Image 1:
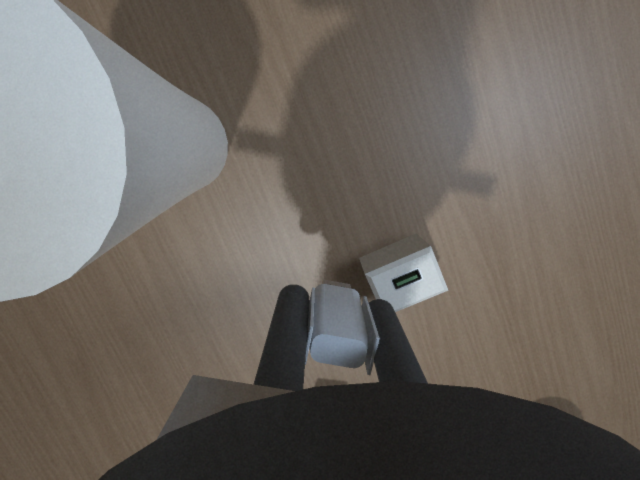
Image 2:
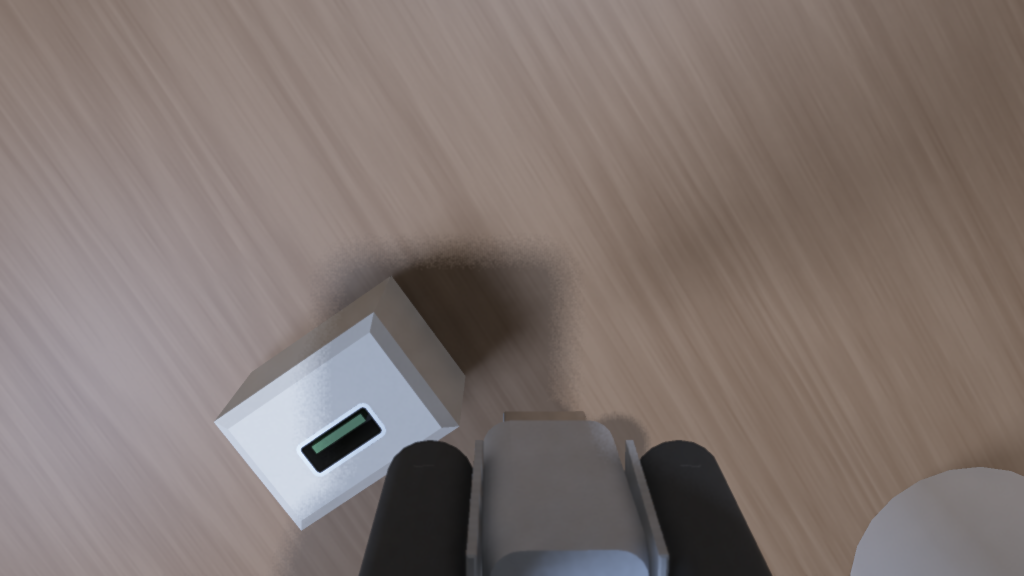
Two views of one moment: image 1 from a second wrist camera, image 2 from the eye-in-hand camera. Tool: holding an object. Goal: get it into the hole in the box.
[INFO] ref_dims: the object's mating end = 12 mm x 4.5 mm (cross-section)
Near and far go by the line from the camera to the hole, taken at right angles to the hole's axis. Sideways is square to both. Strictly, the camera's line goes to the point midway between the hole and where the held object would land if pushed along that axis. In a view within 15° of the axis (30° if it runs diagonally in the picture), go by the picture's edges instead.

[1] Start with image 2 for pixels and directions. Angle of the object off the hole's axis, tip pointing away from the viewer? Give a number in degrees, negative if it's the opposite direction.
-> +1.4
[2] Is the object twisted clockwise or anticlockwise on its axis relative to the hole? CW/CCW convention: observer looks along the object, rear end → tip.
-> Clockwise
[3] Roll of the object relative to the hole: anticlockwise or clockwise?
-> Clockwise
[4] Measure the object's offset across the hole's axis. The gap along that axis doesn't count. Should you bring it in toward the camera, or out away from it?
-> Out away from it
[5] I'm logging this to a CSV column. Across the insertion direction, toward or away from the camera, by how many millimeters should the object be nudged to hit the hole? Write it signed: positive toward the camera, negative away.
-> -11.1
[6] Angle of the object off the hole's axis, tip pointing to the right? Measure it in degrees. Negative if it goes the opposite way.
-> -0.8
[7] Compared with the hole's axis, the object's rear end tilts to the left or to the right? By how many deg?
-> 0.8° right
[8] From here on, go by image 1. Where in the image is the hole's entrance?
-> [406, 279]
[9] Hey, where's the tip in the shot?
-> [335, 286]
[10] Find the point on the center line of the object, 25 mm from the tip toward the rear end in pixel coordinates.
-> [336, 312]
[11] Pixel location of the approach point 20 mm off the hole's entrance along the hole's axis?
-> [418, 296]
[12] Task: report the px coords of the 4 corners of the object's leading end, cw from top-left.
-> [322, 279], [350, 284], [348, 293], [320, 288]
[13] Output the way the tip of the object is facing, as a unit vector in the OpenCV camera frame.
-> [0.02, -0.25, 0.97]
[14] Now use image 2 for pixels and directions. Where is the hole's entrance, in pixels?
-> [341, 440]
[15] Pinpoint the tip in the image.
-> [543, 425]
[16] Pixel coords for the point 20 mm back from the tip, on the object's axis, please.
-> [551, 477]
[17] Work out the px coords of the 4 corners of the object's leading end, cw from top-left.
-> [503, 411], [584, 410], [584, 439], [503, 440]
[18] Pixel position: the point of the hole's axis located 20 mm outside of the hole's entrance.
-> [319, 493]
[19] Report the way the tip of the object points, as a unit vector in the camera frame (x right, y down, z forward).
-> [-0.02, -0.21, 0.98]
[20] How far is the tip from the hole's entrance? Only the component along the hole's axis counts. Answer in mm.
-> 8.9 mm
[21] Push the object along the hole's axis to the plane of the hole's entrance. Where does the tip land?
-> [542, 405]
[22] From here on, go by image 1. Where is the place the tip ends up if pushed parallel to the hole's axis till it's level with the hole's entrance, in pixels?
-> [334, 279]
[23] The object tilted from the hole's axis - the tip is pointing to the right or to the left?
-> Right
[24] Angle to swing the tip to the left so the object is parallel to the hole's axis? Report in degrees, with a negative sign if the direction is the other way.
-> +1.5
